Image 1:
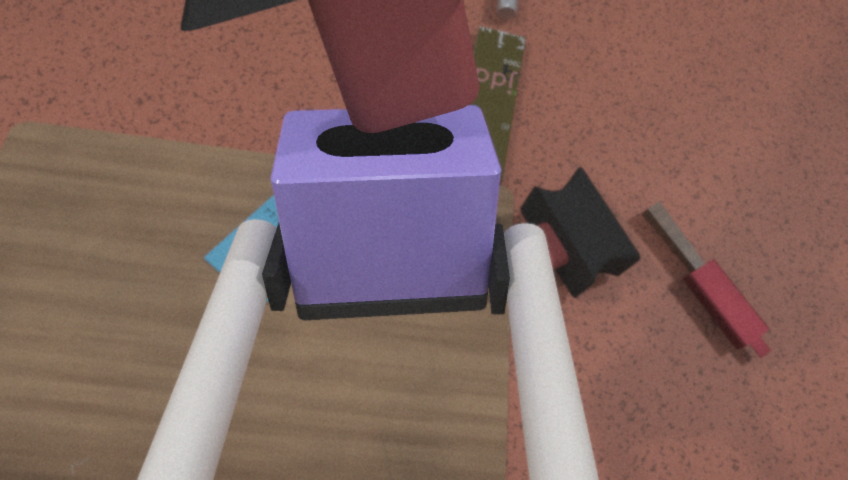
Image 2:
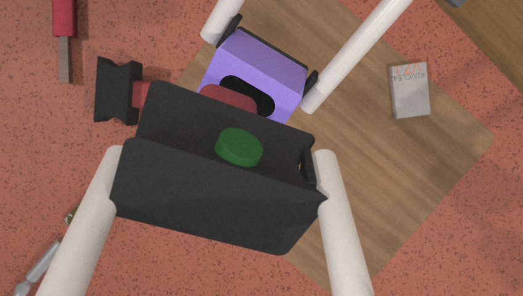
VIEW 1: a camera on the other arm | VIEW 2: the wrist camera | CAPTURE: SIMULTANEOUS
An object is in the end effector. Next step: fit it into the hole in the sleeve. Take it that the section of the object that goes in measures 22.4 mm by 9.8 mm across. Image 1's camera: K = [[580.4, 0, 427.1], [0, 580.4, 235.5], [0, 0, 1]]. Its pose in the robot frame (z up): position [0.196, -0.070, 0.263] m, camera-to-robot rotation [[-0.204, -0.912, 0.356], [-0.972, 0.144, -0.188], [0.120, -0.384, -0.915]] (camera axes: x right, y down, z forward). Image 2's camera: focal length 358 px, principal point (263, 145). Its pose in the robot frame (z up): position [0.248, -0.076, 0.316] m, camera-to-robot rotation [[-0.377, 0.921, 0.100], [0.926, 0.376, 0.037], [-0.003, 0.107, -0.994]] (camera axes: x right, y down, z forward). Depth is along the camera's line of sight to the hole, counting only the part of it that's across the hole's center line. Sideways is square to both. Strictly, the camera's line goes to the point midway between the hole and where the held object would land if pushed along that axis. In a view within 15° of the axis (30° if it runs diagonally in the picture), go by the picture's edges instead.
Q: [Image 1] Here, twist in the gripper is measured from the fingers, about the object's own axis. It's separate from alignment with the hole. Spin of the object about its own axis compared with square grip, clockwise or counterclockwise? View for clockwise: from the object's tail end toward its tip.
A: clockwise
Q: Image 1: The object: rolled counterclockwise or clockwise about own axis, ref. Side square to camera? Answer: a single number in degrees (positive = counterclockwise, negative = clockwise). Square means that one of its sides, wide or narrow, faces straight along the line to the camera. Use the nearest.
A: 0
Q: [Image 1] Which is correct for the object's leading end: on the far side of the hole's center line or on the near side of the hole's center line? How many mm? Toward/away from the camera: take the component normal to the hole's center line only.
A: 3.4 mm to the far side
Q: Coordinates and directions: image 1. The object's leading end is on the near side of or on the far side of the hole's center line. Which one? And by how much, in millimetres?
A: 3.4 mm to the far side
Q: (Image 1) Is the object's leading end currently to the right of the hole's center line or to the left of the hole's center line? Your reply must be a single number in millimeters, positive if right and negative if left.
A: 5.3
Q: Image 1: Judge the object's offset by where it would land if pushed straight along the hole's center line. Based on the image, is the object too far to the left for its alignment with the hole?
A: No
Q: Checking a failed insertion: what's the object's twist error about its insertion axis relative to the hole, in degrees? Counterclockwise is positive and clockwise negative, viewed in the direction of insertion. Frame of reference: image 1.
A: 4°
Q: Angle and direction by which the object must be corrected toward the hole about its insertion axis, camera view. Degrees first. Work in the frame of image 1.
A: 4° clockwise
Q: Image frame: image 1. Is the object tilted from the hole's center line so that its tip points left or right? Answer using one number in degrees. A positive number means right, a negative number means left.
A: 13
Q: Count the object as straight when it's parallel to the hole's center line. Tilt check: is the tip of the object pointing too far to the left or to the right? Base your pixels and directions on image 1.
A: right
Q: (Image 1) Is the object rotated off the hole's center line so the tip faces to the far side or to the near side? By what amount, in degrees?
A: 1 degree to the far side
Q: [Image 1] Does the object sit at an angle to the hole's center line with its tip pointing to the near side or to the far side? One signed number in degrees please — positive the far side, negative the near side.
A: 1
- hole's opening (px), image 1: (385, 138)
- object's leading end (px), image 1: (416, 108)
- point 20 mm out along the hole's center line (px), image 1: (380, 19)
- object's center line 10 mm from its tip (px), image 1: (401, 52)
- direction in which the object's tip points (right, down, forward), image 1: [0.22, 0.74, 0.64]
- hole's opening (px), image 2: (247, 96)
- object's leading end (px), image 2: (228, 100)
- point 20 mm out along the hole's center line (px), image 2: (233, 122)
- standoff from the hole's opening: 3.9 mm
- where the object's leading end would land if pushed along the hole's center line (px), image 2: (231, 96)
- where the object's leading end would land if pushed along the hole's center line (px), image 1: (416, 128)
